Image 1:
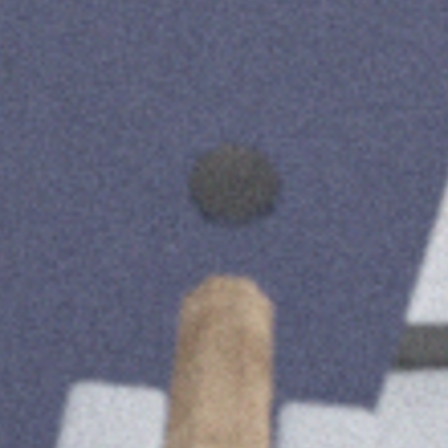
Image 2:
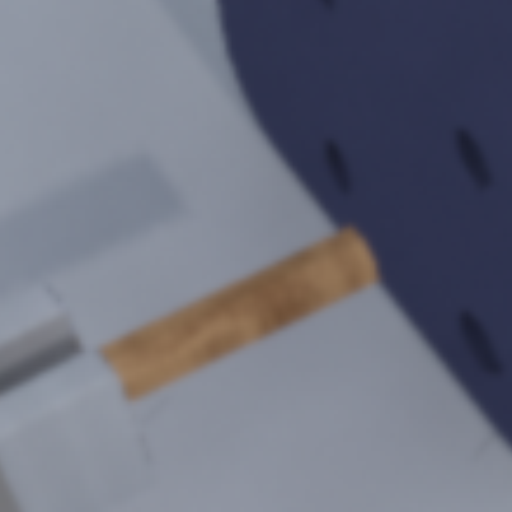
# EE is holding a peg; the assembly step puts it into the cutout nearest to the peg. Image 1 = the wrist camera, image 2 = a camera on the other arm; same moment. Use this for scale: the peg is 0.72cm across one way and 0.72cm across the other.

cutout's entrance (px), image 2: (471, 160)
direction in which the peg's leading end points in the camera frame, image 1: [0.04, -0.30, 0.95]
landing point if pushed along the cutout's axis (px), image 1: (231, 249)
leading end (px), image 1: (226, 319)
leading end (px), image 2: (361, 255)
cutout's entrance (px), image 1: (233, 189)
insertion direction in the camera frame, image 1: [0.04, -0.30, 0.95]
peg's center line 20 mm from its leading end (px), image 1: (218, 421)
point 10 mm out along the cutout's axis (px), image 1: (230, 226)
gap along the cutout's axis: 16.6 mm
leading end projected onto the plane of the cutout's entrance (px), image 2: (478, 198)
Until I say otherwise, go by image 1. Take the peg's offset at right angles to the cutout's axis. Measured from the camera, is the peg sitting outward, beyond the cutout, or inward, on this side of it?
Outward
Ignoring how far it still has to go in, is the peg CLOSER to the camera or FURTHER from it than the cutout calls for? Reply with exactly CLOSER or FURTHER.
FURTHER
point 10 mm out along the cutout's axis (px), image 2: (400, 194)
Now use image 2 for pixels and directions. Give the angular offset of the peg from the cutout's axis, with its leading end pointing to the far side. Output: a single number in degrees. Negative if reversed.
0
